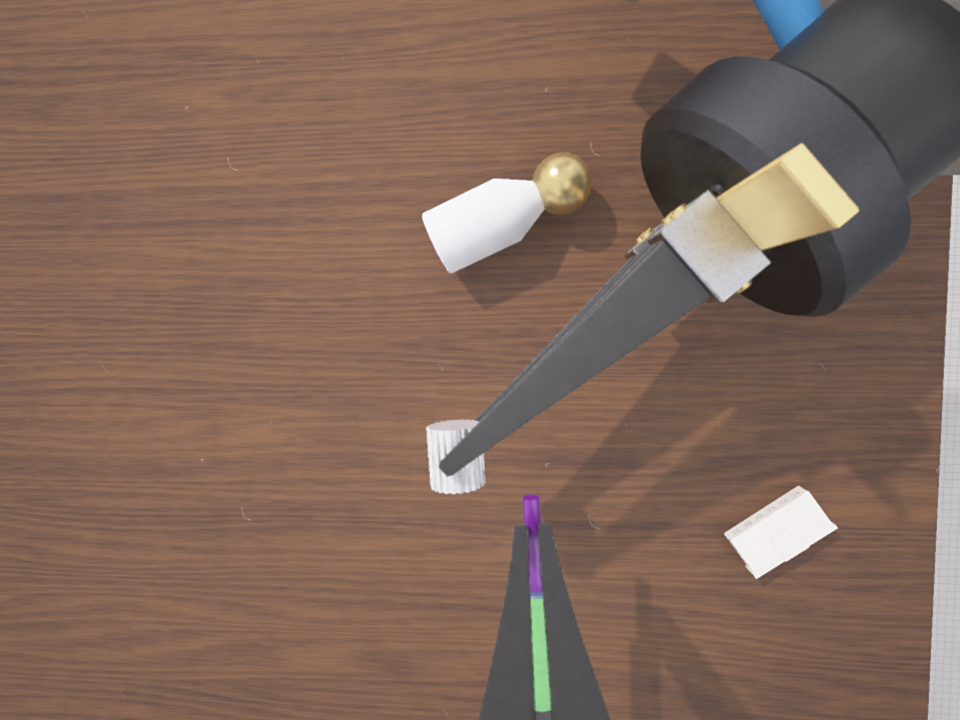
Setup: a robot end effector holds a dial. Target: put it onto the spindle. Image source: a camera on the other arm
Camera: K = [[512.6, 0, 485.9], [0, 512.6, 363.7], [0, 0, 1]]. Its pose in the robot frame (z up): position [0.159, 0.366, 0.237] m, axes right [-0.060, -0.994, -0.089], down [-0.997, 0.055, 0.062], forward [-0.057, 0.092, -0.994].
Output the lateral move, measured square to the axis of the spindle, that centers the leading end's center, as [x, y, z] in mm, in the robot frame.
[-0.2, -25.4, 8.8]
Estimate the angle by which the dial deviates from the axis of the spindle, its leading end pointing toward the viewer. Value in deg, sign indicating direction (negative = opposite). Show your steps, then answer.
If it were straight, the dial would be seen about 72° from end-on
It's seen about 72° from end-on
Its tail end leans 72 - 72 = 0°
Answer: 0
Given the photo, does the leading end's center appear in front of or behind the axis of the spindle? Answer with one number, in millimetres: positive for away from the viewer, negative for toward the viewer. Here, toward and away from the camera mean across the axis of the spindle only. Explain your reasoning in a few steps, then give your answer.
Leading end at (458, 484), spindle at (530, 497)
Gap along the axis ≈ 2.3 mm
Pushed straight on, it lands at (458, 491)
Its miss has a component of 10.9 px away from the viewer
Scale that way ≈ 0.98 px/mm
Offset = 10.9 / 0.98 = 11.1 mm
Answer: 11.1
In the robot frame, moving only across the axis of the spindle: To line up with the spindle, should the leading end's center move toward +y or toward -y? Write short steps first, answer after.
Move to the right ≈ 24.4 mm, along [0.00, -1.00, -0.09]
Move away from the viewer ≈ -11.1 mm, along [0.02, 0.09, -1.00]
y: 24.4 × -1.0 + -11.1 × 0.09 = -25.4 mm
Answer: -y
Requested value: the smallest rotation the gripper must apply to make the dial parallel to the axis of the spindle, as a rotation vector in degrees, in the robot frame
[0, 0, 0]
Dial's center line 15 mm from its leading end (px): (455, 442)
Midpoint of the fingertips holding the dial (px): (448, 461)
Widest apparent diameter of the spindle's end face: 17 px
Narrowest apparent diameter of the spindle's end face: 6 px
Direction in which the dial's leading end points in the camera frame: [0.06, 0.99, 0.08]
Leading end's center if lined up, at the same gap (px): (530, 490)
